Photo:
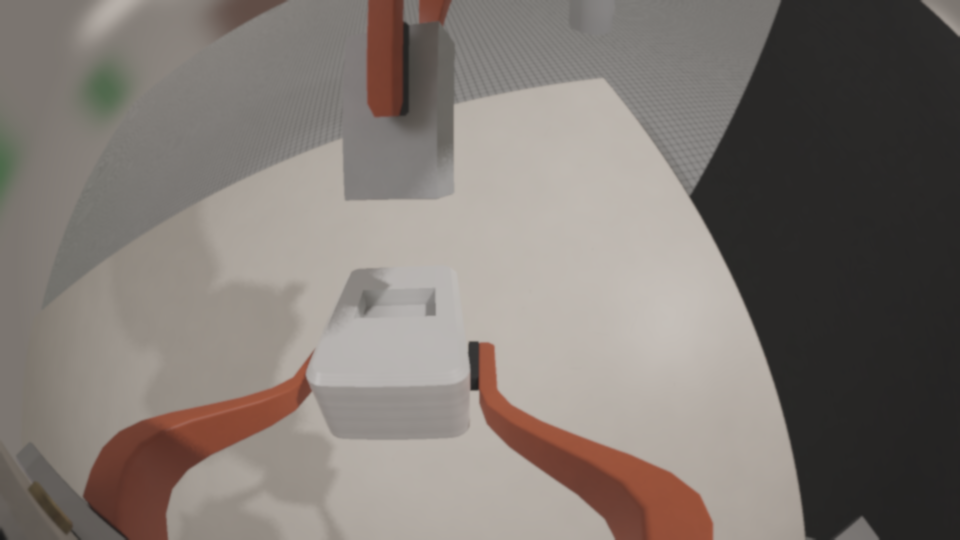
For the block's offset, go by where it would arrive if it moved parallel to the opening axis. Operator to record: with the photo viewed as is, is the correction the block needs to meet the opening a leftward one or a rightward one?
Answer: Leftward
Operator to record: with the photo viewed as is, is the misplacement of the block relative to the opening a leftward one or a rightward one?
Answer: Rightward
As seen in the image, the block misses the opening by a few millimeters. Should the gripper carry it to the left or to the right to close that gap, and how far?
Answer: To the left, 3 mm
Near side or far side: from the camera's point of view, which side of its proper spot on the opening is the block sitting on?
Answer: Near side
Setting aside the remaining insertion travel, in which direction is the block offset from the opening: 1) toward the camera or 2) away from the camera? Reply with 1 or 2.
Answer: 1
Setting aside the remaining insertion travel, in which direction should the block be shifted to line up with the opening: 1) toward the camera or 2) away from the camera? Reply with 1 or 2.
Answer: 2
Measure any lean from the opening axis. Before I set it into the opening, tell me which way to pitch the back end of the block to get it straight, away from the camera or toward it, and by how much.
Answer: Toward the camera by 10°
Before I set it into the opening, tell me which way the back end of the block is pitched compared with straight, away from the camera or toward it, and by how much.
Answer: Away from the camera by 10°
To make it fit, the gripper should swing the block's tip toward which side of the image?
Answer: Right
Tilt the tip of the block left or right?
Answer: Right
